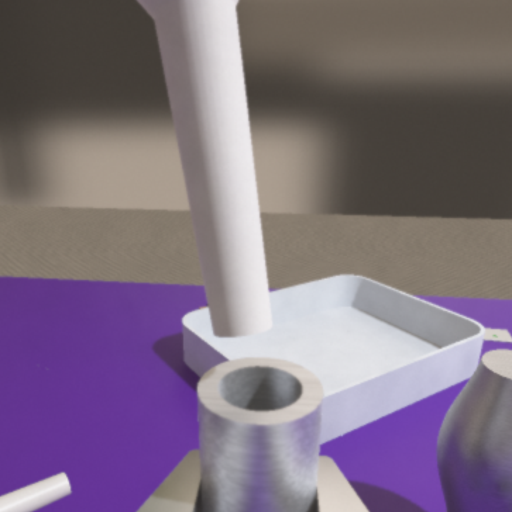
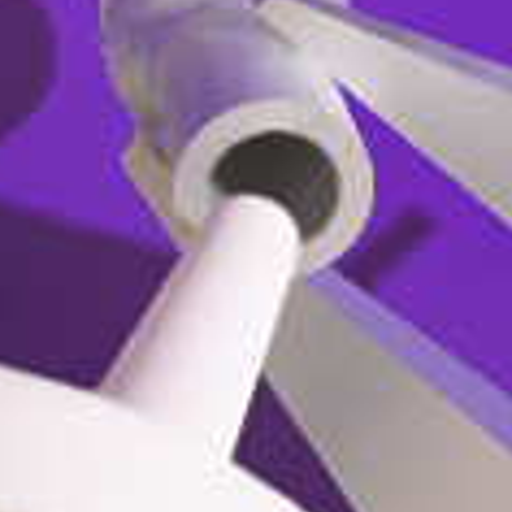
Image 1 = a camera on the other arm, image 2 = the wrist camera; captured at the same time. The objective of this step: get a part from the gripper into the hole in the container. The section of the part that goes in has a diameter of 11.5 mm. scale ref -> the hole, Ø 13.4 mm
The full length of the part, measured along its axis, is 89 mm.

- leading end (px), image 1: (242, 330)
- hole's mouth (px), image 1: (260, 387)
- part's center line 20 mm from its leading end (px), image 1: (223, 199)
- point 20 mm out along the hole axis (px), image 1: (262, 267)
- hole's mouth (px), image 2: (272, 192)
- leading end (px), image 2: (249, 240)
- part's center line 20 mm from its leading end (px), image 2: (206, 332)
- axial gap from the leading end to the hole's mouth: 9.1 mm
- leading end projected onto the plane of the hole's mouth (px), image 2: (239, 202)
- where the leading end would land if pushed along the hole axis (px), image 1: (242, 380)
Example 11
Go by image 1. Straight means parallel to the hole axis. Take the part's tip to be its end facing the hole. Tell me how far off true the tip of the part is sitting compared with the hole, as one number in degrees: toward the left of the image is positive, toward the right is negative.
-9°
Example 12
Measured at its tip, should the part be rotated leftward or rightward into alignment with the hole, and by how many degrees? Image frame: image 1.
Leftward, 9°
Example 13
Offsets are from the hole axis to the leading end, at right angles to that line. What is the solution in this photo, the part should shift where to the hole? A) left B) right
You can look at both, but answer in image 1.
B
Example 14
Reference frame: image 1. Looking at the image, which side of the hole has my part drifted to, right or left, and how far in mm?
Left, 2.8 mm
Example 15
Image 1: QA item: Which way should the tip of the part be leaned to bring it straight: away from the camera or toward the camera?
The tip should be leaned 14° away from the camera.
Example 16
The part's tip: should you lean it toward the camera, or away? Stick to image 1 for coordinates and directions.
away
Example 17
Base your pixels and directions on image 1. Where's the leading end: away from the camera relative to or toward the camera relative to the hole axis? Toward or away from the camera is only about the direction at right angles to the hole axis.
away
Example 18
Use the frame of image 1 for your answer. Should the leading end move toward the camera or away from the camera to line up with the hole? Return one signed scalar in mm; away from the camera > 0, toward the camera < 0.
-1.9
